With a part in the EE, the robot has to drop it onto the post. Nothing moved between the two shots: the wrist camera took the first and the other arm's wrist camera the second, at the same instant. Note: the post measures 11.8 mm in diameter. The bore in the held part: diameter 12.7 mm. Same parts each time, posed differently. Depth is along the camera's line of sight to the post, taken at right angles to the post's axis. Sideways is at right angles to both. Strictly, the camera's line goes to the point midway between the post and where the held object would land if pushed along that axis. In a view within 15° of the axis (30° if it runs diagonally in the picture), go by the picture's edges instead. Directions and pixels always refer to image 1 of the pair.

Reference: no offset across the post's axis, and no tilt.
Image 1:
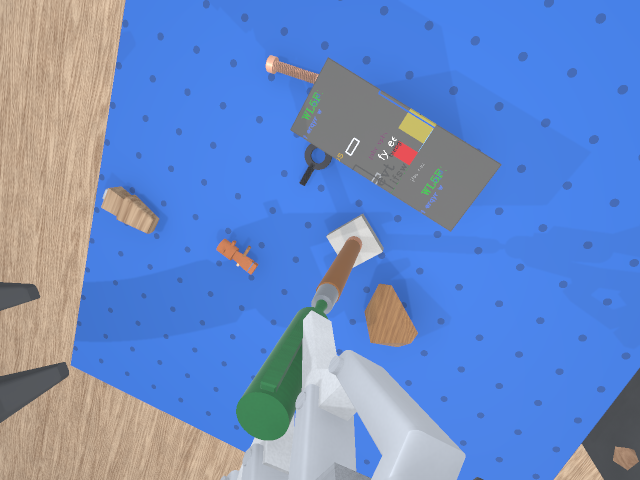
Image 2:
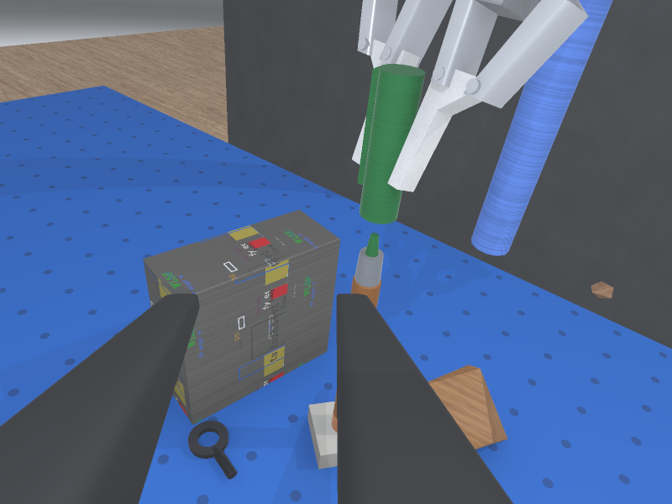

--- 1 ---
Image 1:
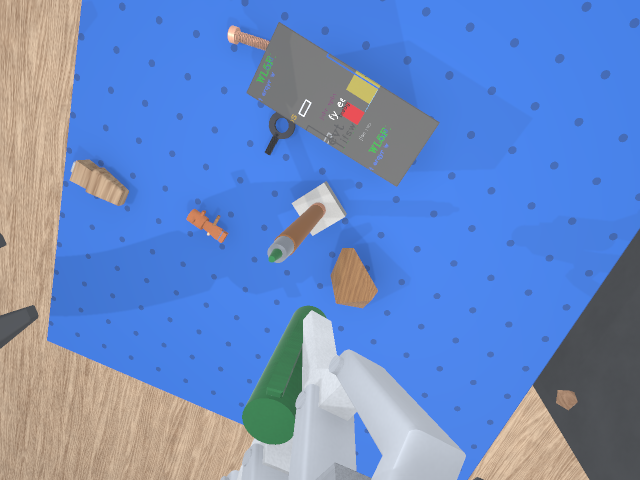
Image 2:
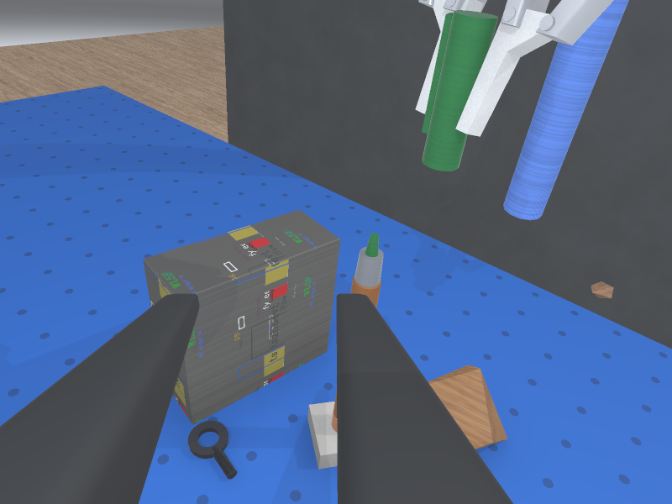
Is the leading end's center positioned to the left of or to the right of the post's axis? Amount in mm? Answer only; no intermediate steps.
right, 25.4 mm
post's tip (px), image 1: [271, 259]
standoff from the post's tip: 27.4 mm

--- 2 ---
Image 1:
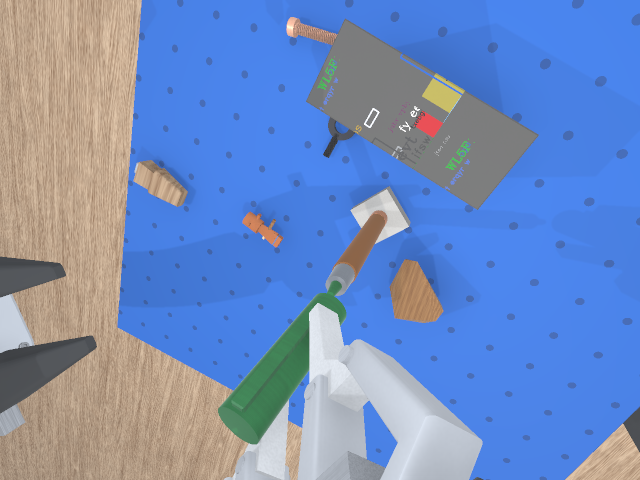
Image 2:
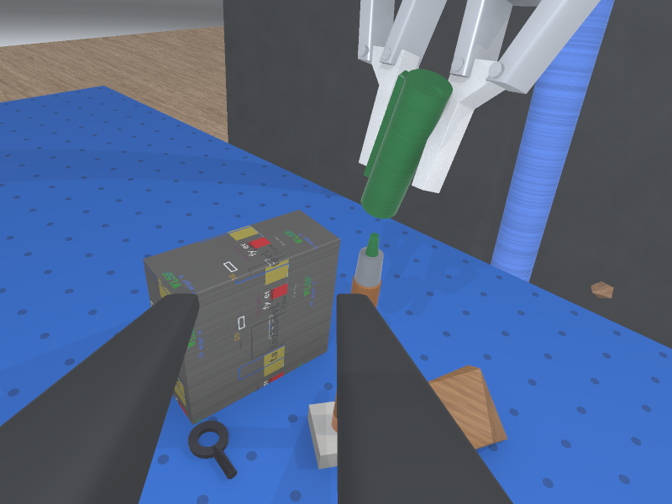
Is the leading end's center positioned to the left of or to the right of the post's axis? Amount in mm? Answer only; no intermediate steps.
right, 2.8 mm
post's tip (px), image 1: [330, 295]
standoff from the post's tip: 12.5 mm

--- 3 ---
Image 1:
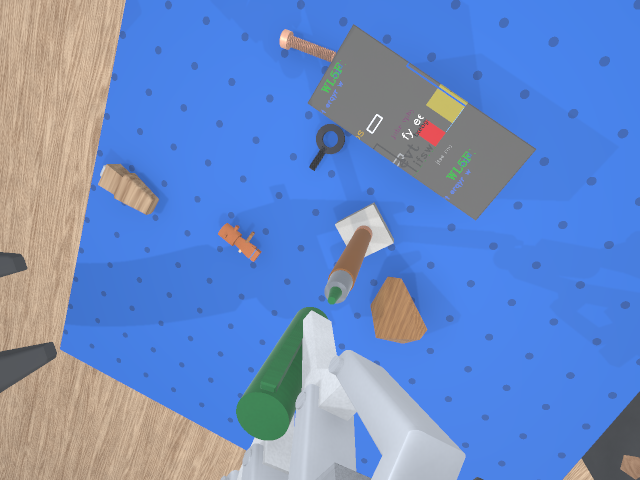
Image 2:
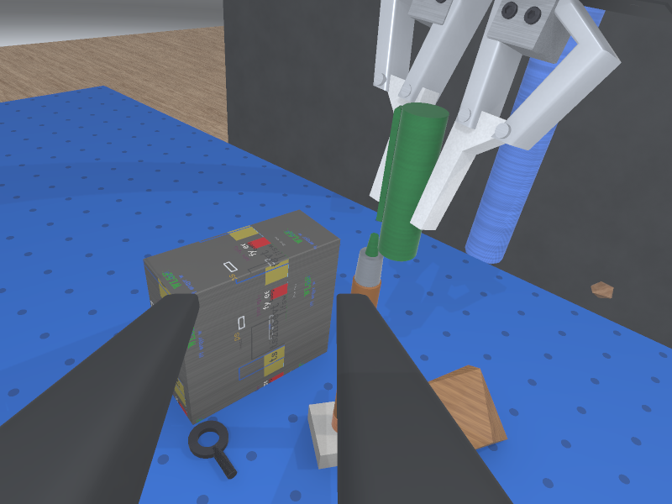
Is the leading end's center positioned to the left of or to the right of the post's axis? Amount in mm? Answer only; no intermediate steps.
left, 3.2 mm
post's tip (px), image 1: [331, 300]
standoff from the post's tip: 0.6 mm

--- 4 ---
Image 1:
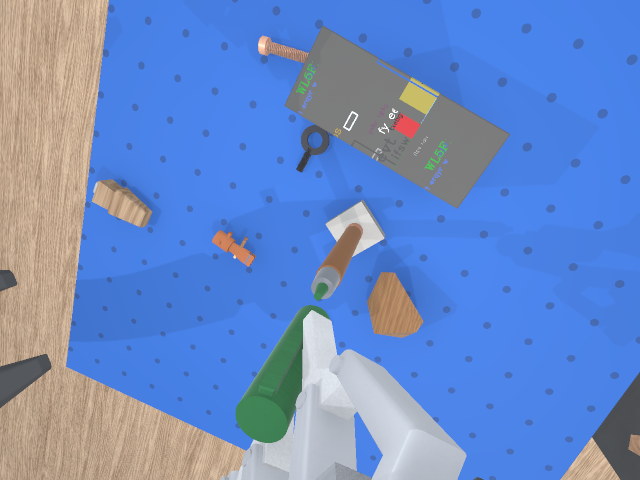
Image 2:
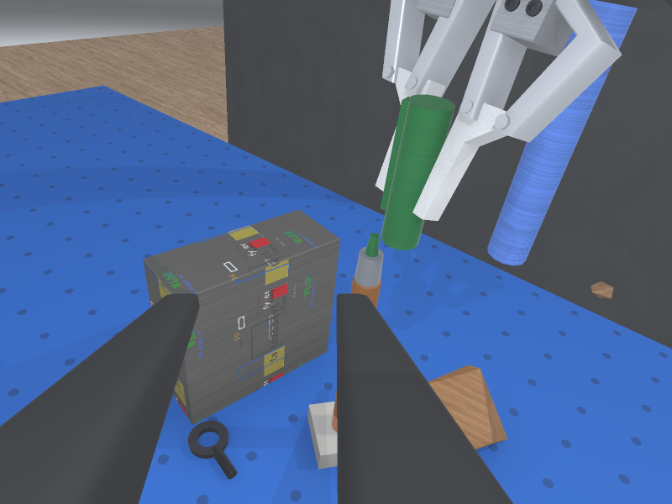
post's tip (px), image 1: [317, 296]
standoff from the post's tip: 2.2 mm

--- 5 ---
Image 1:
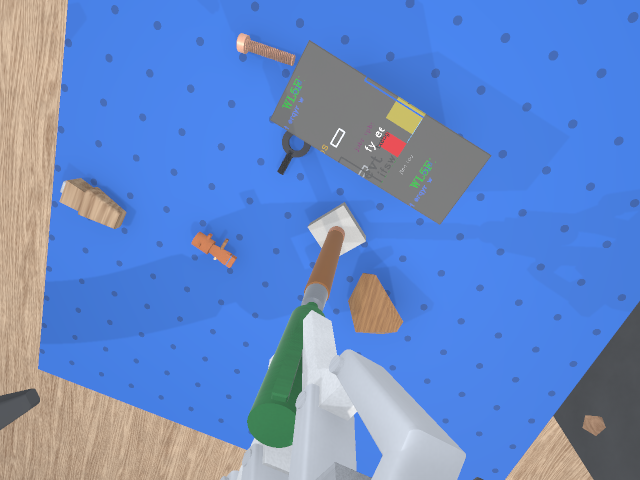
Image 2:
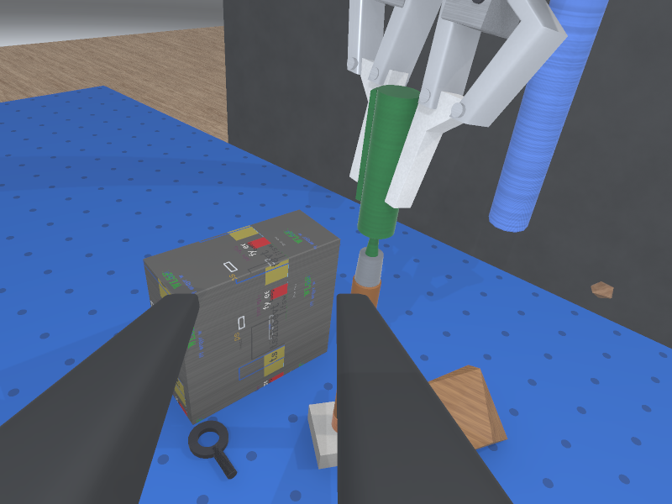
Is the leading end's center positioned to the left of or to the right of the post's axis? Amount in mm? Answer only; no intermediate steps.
right, 0.3 mm
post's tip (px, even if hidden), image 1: [308, 317]
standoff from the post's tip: 2.7 mm
